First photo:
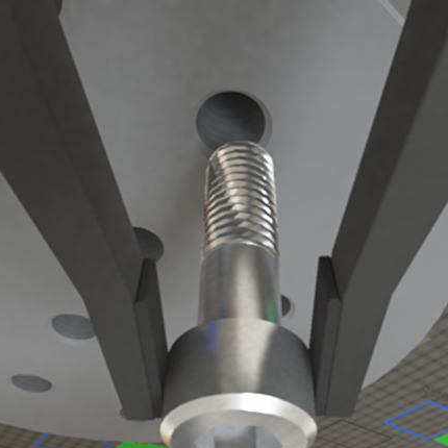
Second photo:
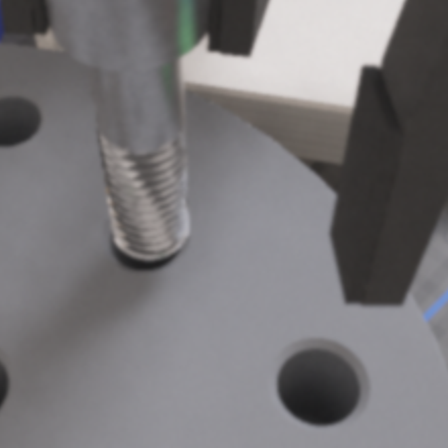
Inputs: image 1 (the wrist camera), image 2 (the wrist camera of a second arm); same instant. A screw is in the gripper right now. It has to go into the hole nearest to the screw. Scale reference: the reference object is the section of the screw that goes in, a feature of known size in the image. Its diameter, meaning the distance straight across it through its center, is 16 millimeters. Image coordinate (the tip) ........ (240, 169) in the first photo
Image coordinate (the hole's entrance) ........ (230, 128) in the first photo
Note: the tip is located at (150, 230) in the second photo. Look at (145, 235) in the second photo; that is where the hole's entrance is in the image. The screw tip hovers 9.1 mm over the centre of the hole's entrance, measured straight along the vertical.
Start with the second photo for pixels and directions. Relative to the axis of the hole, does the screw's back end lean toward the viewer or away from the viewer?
Away
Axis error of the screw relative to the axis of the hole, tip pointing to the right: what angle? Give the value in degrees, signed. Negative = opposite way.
-0.5
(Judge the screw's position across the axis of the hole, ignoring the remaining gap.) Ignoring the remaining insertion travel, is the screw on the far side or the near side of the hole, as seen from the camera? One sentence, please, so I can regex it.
It is on the near side.
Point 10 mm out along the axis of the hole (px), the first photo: (230, 156)
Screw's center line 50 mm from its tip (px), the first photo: (239, 340)
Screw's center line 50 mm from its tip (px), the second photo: (133, 41)
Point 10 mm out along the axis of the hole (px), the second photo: (142, 209)
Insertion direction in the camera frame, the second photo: [0.04, 0.53, 0.85]
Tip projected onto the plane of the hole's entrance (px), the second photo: (152, 253)
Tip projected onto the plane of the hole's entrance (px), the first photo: (240, 144)
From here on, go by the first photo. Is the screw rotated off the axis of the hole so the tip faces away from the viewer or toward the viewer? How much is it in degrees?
Away, 3.2°
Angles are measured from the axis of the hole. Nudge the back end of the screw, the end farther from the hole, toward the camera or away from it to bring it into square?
Away from it
